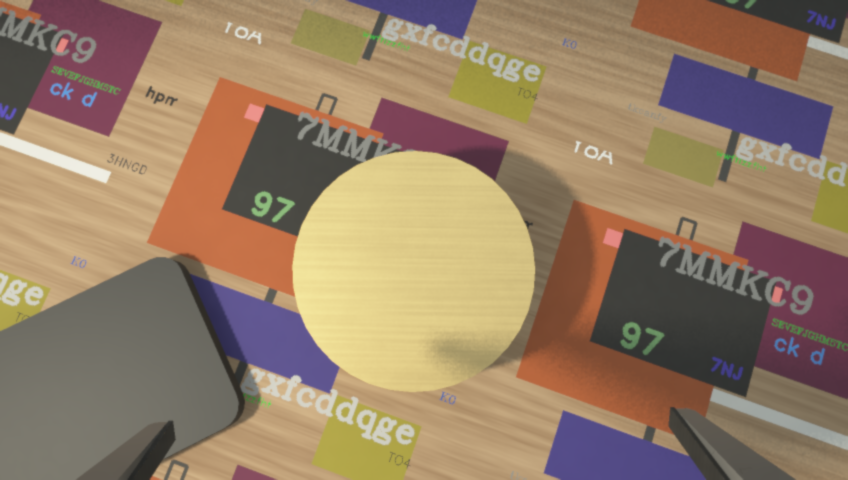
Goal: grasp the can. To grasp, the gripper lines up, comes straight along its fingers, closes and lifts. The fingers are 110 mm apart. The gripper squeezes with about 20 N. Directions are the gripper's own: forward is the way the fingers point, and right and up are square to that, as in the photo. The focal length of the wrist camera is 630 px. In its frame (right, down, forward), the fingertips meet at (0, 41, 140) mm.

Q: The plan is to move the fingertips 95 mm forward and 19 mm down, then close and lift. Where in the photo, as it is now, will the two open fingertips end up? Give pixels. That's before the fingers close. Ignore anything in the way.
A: (275, 335) and (567, 327)

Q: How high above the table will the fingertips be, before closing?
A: 14 mm

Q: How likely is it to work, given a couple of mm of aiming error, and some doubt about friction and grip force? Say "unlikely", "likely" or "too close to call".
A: too close to call

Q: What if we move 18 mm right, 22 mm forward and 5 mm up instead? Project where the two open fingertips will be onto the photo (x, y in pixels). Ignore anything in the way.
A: (277, 361) and (708, 349)

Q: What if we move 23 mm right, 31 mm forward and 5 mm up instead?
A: (301, 348) and (709, 337)

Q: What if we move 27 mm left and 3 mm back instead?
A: (47, 439) and (552, 426)

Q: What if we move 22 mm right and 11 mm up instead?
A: (272, 383) and (774, 370)

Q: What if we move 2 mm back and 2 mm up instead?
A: (169, 426) and (673, 413)
